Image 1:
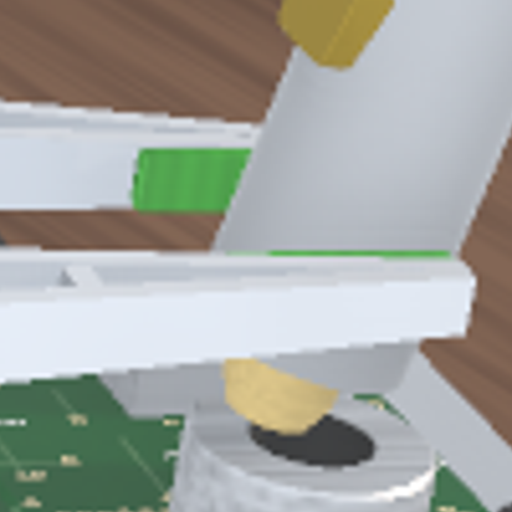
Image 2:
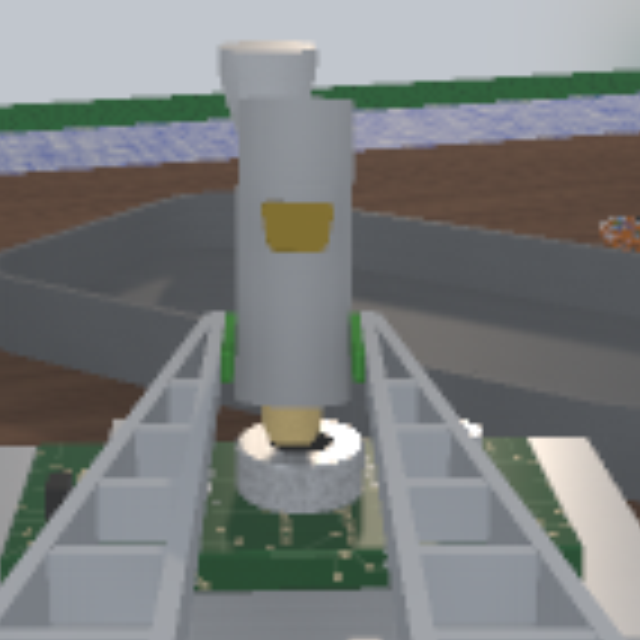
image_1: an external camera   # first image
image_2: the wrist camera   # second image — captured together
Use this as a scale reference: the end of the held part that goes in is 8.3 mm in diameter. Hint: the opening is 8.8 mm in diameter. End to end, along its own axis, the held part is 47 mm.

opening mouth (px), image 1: (311, 438)
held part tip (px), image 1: (266, 412)
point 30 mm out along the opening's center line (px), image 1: (386, 42)
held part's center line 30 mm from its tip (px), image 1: (428, 28)
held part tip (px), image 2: (291, 440)
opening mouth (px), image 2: (300, 440)
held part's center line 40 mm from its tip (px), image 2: (295, 151)
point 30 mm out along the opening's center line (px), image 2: (301, 235)
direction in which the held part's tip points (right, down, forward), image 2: [-0.02, 1.00, 0.05]
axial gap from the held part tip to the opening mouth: 1.4 mm
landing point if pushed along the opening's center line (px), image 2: (291, 449)
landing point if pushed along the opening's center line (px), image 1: (262, 430)

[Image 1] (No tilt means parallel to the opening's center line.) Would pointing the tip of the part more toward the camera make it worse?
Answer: Yes

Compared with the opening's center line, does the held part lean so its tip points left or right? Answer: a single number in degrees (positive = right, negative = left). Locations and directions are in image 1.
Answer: -12

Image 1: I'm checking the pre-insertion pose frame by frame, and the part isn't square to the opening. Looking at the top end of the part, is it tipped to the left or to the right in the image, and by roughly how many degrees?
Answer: To the right, about 12°
